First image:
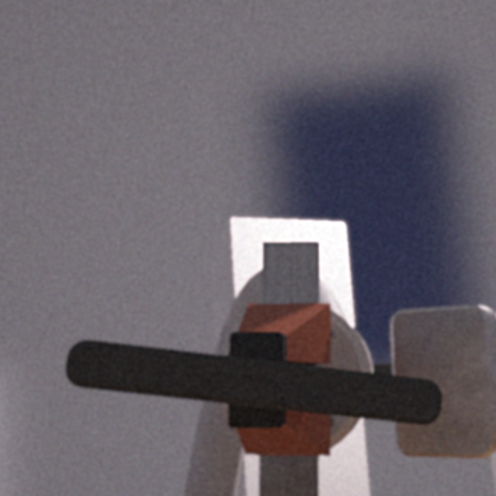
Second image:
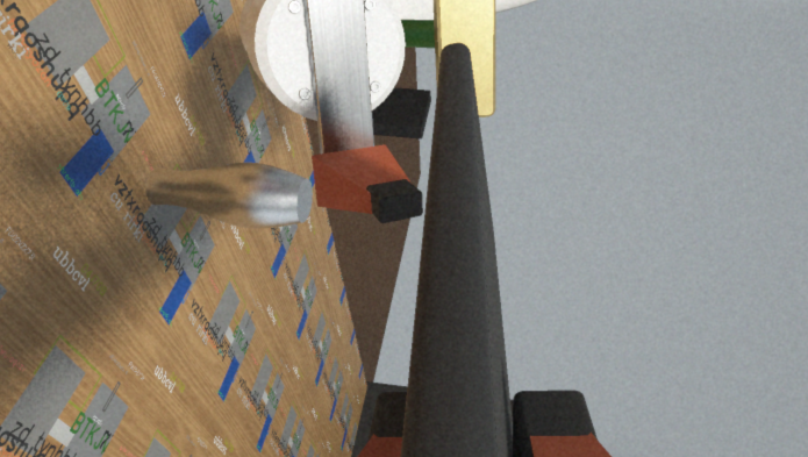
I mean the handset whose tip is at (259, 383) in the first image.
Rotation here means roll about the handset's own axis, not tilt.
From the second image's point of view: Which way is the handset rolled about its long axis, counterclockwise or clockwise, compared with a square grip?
Counterclockwise
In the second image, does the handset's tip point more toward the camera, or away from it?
Away
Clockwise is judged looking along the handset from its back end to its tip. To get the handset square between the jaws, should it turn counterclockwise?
No
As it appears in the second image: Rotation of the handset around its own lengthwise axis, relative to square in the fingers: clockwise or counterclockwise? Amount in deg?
Counterclockwise, 7 degrees
